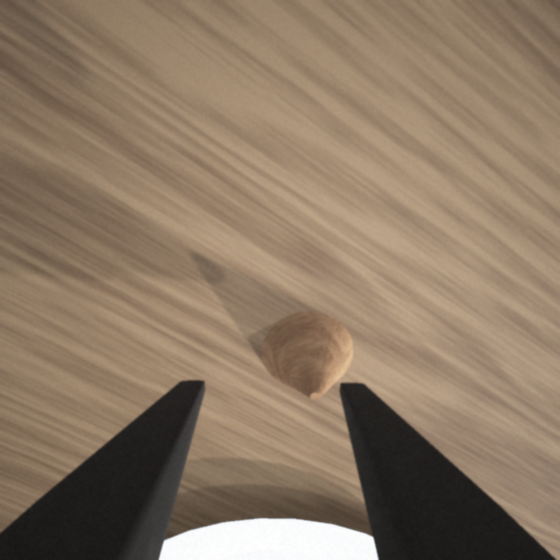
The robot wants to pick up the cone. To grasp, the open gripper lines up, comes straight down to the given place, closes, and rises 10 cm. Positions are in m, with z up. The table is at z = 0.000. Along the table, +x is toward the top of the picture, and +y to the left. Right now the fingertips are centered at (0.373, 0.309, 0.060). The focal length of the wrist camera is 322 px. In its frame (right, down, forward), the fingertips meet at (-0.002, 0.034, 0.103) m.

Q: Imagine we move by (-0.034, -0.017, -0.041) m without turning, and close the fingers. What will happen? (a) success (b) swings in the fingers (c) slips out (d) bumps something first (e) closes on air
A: c

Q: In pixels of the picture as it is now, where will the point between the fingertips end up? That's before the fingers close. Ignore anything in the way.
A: (310, 391)
